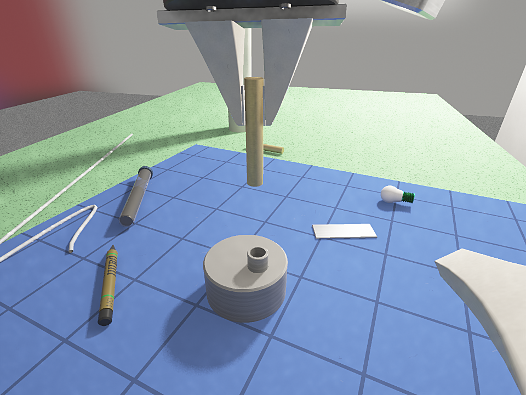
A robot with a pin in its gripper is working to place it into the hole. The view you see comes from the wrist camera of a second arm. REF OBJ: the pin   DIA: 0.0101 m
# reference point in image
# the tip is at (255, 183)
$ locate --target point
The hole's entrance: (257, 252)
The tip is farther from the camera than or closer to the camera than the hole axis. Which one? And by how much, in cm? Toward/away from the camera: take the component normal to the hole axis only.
farther, 1.4 cm

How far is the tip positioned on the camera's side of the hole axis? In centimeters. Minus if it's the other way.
-1.4

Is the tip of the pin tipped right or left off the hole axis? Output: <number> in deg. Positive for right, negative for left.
0

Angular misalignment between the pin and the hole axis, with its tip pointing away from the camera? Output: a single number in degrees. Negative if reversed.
0

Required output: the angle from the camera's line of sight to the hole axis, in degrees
50 degrees

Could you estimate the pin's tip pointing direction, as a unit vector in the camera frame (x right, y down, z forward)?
[-0.01, 0.86, 0.51]

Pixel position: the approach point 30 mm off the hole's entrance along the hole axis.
(257, 214)

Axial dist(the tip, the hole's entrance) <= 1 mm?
no

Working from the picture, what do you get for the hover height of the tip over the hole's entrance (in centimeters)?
4.4 cm

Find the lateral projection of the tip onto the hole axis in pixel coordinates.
(257, 193)

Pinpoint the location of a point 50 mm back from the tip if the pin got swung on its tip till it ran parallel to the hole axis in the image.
(254, 100)

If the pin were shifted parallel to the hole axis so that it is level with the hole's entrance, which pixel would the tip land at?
(255, 239)
